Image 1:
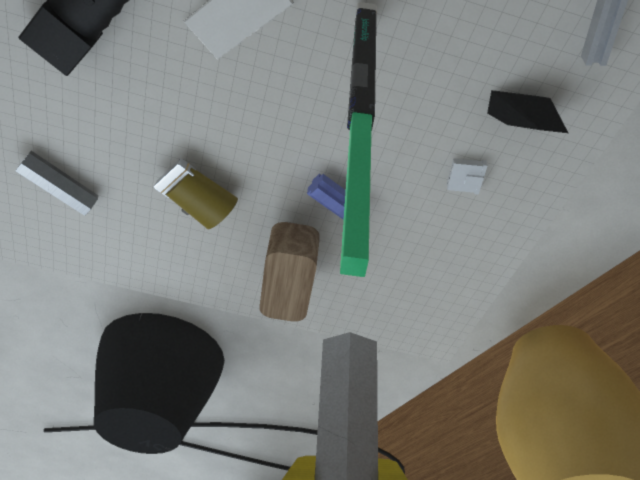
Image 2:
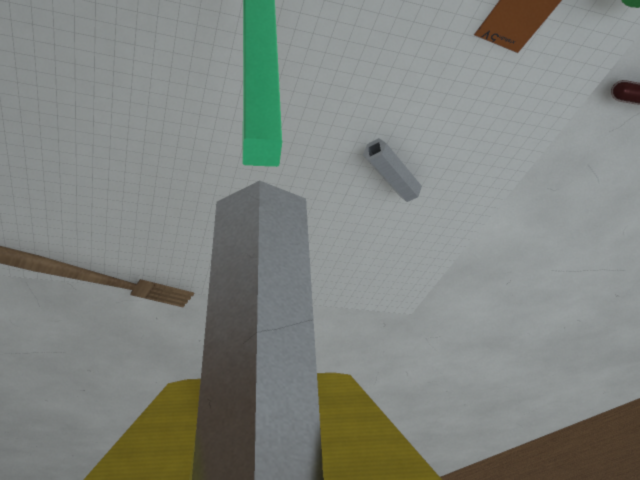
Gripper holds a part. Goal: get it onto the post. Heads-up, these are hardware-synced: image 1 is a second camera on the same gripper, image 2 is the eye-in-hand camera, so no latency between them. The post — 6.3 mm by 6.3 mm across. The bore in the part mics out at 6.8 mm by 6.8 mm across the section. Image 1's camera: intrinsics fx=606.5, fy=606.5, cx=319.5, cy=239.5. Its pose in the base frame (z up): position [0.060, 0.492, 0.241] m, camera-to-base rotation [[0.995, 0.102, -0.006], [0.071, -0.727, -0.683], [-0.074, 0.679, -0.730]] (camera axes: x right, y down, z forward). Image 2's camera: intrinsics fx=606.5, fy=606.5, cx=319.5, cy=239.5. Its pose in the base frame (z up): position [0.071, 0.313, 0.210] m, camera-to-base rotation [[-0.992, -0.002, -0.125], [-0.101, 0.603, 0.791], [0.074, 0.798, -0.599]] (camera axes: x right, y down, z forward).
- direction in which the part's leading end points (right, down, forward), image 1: [0.05, -0.76, 0.65]
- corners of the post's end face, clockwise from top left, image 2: [243, 138], [282, 140], [279, 166], [242, 165]
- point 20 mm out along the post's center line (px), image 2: [264, 248]
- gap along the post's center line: 19 mm
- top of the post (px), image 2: [262, 152]
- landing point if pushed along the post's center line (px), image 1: [352, 285]
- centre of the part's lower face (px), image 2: [263, 217]
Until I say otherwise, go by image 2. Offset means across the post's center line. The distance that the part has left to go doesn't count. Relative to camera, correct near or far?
Far
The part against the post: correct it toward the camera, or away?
away
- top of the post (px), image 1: [354, 266]
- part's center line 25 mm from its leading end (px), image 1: [347, 455]
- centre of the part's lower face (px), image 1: [349, 347]
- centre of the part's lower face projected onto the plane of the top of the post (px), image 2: [260, 122]
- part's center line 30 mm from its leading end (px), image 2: [260, 413]
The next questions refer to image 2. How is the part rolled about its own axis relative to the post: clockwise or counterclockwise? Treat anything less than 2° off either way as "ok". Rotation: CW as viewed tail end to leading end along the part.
counterclockwise
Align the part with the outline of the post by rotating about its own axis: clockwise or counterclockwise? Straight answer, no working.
clockwise
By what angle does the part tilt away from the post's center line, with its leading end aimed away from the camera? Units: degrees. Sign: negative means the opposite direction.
7
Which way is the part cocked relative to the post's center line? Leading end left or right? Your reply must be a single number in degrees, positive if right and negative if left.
1
